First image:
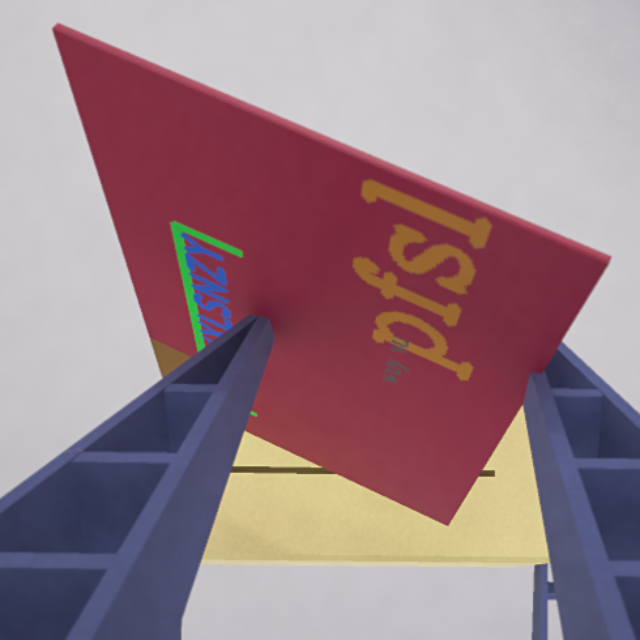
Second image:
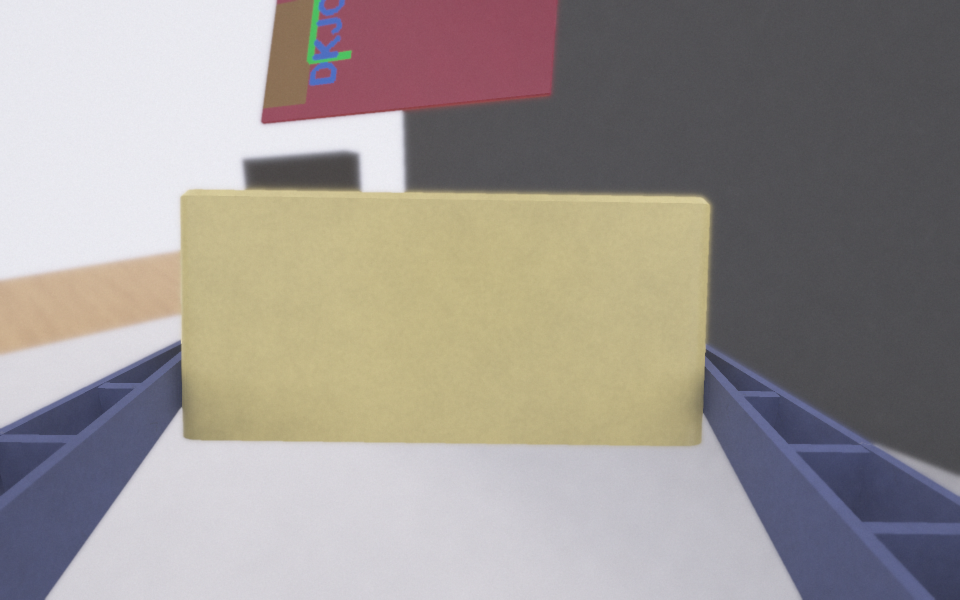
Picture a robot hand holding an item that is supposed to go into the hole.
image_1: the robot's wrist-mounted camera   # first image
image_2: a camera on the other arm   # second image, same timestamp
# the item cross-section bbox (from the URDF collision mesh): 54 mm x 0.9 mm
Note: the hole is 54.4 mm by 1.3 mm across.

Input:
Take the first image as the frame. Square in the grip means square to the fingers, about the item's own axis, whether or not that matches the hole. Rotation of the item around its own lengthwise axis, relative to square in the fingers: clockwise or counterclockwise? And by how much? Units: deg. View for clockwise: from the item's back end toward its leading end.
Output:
22.3° clockwise
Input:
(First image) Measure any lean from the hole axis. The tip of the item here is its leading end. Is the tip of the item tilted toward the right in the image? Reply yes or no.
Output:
no
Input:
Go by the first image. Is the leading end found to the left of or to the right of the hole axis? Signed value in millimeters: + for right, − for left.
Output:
-7.8
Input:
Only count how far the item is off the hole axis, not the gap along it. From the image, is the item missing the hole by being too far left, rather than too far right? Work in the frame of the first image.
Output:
Yes
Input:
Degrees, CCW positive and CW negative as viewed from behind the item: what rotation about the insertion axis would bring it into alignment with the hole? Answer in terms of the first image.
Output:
23.7°
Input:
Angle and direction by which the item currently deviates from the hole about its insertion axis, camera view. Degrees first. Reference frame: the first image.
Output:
23.7° clockwise
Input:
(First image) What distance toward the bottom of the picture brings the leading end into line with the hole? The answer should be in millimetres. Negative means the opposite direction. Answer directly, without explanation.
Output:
0.4
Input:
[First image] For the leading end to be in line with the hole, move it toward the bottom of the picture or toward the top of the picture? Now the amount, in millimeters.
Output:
0.4 mm down
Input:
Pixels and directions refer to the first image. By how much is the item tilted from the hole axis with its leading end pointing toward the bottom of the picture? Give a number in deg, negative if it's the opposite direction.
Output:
10.5
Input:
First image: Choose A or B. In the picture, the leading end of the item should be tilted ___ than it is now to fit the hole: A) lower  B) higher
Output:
B
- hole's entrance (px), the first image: (352, 471)
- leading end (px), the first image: (306, 457)
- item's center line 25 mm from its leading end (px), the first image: (308, 402)
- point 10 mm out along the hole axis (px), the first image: (351, 464)
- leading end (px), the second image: (391, 111)
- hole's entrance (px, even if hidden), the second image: (438, 202)
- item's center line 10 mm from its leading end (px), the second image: (397, 53)
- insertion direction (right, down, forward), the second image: [-0.01, 1.00, 0.06]
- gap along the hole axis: 14.6 mm
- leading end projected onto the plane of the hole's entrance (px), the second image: (390, 201)
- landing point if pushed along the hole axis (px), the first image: (311, 468)
